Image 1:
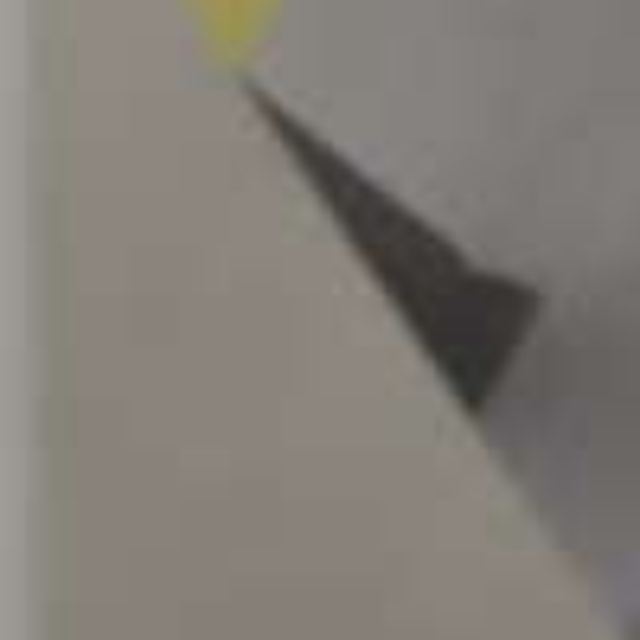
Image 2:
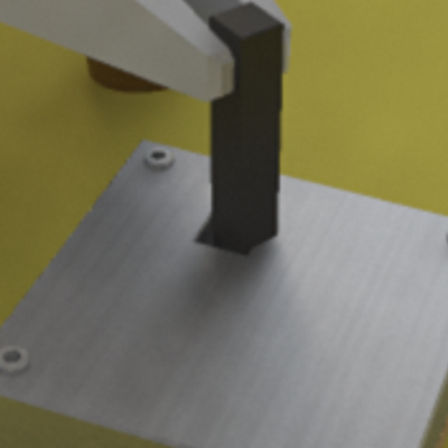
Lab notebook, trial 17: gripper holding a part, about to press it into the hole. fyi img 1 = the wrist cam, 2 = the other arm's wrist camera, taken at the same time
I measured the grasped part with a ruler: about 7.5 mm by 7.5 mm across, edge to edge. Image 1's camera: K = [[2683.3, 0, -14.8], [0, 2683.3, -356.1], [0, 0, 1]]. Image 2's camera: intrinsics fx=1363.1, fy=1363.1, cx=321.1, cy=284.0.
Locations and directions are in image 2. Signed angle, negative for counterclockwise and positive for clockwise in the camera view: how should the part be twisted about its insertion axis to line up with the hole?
-33°

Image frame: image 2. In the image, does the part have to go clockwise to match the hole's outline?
No.

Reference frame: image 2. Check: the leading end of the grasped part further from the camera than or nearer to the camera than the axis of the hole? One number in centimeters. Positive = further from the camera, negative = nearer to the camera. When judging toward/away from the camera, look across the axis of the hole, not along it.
-0.08

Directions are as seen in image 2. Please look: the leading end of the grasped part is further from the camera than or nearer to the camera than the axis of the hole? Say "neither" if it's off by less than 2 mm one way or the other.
neither

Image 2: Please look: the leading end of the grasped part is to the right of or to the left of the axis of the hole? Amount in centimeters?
0.23 cm right

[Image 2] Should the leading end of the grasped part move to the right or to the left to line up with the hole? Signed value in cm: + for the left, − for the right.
+0.23

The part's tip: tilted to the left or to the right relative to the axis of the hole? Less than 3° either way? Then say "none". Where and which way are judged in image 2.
none

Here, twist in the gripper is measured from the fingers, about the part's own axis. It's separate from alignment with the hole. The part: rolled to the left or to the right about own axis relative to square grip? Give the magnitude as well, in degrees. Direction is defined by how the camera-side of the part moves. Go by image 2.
0°
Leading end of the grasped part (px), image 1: (428, 340)
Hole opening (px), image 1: (455, 351)
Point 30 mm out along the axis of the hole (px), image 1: (29, 30)
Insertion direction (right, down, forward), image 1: [0.75, 0.60, 0.27]
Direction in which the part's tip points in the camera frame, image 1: [0.74, 0.61, 0.28]
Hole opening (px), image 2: (230, 231)
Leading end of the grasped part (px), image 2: (244, 233)
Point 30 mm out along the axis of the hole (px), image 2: (234, 70)
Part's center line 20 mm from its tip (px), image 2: (245, 130)
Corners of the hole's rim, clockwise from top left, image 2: (214, 209), (264, 222), (245, 254), (194, 240)
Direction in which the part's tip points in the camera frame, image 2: [-0.05, 0.75, 0.66]
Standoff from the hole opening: 0.02 cm
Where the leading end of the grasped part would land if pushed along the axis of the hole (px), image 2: (244, 235)
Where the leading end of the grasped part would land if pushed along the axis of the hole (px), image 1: (431, 342)
